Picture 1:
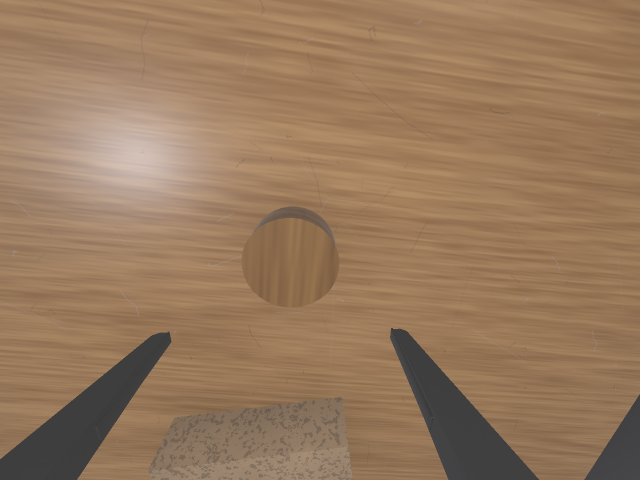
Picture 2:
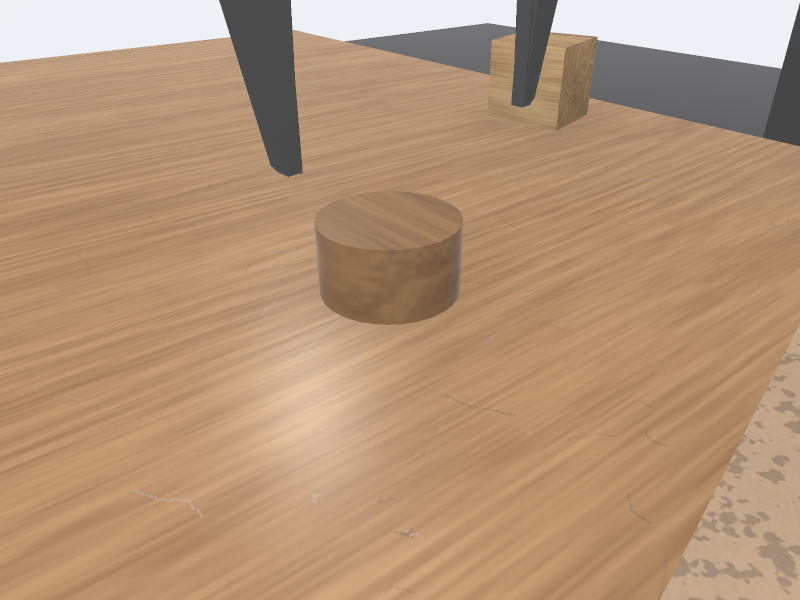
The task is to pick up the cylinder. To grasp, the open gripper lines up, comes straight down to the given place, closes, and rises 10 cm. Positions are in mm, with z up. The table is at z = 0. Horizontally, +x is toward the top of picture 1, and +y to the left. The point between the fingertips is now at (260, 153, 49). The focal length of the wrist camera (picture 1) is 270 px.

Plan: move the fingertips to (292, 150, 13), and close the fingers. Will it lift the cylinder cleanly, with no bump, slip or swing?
No

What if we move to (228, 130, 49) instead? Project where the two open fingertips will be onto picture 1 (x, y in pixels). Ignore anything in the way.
(247, 405) and (441, 399)

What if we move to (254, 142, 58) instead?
(195, 369) and (428, 364)

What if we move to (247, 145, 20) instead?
(224, 317) and (387, 314)
